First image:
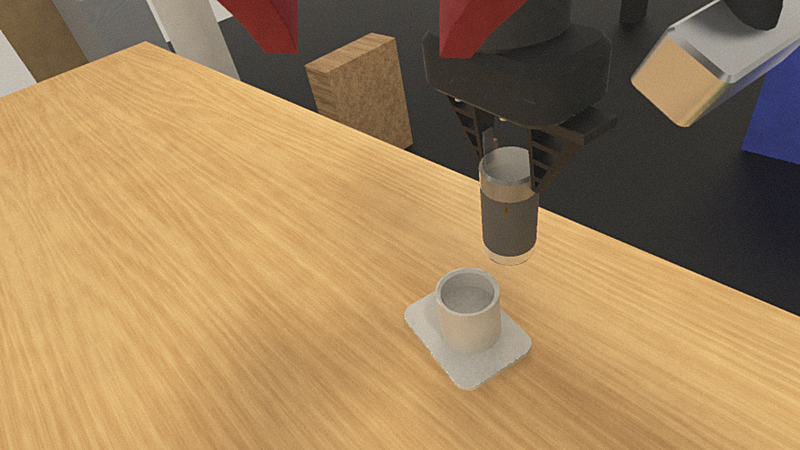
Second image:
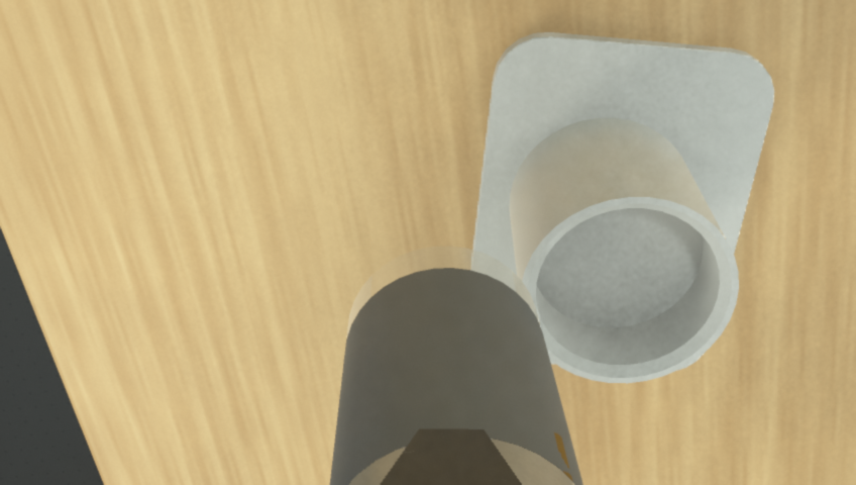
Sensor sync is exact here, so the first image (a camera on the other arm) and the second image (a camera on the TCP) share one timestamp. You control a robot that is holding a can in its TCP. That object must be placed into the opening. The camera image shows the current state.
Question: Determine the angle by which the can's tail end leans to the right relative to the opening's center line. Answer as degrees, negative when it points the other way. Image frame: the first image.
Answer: 1
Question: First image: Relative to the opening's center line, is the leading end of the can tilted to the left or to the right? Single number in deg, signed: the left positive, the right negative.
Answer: 1
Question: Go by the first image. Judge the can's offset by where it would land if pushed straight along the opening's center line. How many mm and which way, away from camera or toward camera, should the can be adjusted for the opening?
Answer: 22.4 mm toward the camera.
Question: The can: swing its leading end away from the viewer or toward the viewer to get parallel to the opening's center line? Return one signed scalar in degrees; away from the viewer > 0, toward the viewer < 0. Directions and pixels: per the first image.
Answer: -5
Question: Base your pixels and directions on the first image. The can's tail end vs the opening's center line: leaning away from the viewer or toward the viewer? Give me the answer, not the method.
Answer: Toward
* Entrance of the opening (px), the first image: (466, 290)
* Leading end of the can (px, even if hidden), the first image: (509, 247)
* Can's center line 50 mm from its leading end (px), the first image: (509, 195)
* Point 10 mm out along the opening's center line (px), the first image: (465, 280)
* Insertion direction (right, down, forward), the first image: [0.16, 0.75, 0.64]
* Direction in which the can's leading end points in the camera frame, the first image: [0.16, 0.69, 0.70]
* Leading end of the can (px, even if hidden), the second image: (442, 327)
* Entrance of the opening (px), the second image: (628, 295)
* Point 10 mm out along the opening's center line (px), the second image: (636, 321)
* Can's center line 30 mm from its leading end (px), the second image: (449, 417)
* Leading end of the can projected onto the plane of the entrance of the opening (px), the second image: (443, 280)
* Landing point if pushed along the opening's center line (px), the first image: (509, 265)
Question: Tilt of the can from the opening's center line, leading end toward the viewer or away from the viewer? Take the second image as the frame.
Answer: Away
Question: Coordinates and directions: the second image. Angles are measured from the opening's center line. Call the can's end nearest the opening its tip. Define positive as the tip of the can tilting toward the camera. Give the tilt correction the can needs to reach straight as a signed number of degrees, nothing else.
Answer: 4
